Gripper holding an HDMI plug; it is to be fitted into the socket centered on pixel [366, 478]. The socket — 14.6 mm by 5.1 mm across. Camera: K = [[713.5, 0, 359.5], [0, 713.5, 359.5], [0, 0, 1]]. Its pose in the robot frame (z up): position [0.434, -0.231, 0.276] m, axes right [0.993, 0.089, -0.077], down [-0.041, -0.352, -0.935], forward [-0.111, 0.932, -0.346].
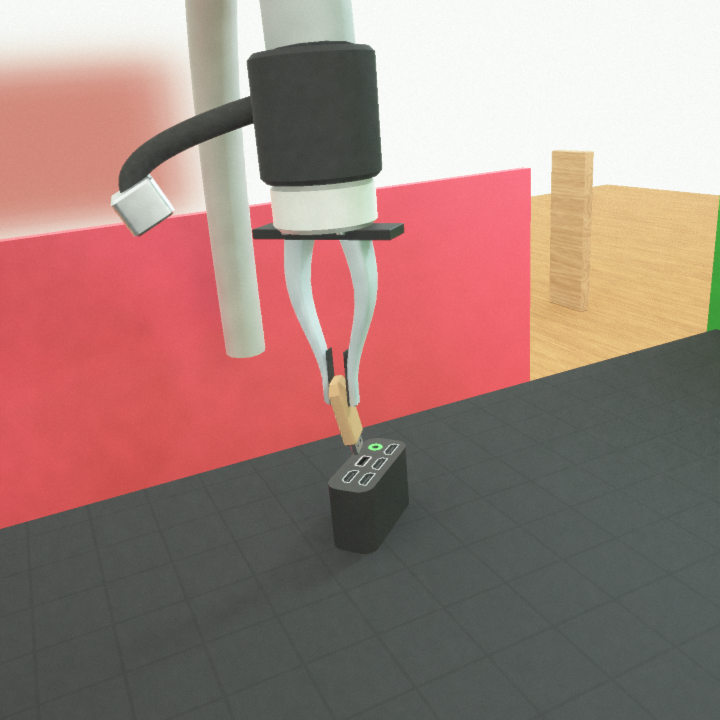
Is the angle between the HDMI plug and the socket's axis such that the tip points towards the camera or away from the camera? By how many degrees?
Away, 1°

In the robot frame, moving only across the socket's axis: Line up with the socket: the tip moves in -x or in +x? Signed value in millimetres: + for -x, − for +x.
-4

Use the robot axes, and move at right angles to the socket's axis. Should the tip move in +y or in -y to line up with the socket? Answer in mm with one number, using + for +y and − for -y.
-1

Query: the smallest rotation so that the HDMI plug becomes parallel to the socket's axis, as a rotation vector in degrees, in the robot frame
[-3, 11, 0]

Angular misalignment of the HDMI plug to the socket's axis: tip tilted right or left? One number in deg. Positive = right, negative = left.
11

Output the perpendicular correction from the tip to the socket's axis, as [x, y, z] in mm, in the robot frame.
[4.0, -0.7, 0.0]
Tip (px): (357, 449)
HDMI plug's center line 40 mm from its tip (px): (340, 394)
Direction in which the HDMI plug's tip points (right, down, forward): [0.27, 0.89, 0.37]
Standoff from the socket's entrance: 21 mm
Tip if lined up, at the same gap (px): (363, 449)
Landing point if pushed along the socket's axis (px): (360, 478)
